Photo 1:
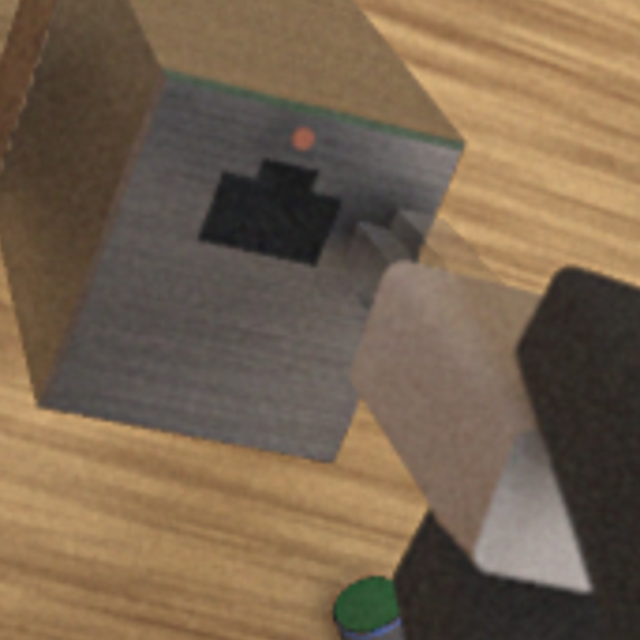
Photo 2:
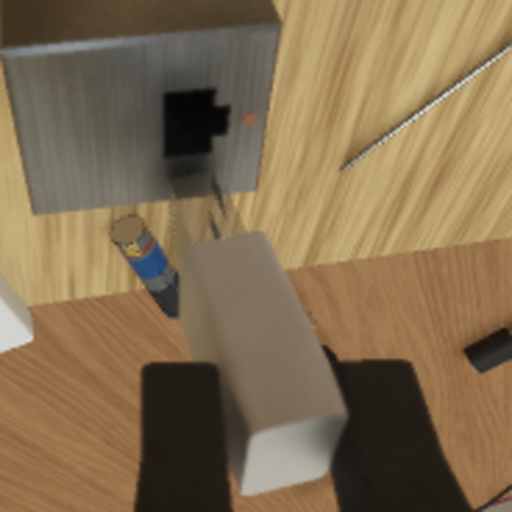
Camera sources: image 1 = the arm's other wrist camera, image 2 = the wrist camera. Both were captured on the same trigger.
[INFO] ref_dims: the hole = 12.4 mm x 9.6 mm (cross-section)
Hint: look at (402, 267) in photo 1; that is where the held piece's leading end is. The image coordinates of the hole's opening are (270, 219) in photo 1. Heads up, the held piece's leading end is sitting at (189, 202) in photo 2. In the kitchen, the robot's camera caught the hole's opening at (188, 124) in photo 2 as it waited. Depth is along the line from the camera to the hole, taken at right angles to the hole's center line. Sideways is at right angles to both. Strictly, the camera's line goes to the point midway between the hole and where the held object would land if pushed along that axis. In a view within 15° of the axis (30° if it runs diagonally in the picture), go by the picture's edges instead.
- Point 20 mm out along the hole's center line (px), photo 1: (333, 341)
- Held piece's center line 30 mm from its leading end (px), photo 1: (532, 431)
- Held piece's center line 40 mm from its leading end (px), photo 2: (285, 442)
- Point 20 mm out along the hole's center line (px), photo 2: (216, 232)
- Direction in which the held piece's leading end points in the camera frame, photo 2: [-0.23, -0.72, 0.66]
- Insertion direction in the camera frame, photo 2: [-0.12, -0.76, 0.64]
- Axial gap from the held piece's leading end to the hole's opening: 3.4 mm
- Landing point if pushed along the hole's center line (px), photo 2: (185, 186)
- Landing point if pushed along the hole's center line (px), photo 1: (390, 248)
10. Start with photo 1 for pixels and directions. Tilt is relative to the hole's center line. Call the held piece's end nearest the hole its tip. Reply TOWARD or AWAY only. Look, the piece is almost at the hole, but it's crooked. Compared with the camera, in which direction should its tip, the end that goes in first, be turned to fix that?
TOWARD
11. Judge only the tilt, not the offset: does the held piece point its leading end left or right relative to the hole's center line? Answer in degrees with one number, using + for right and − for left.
-3
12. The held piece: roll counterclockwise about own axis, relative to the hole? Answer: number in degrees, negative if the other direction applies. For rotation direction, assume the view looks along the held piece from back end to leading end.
0
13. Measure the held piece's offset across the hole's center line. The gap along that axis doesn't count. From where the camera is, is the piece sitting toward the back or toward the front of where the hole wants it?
back
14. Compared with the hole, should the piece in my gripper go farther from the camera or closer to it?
It should go closer to the camera.
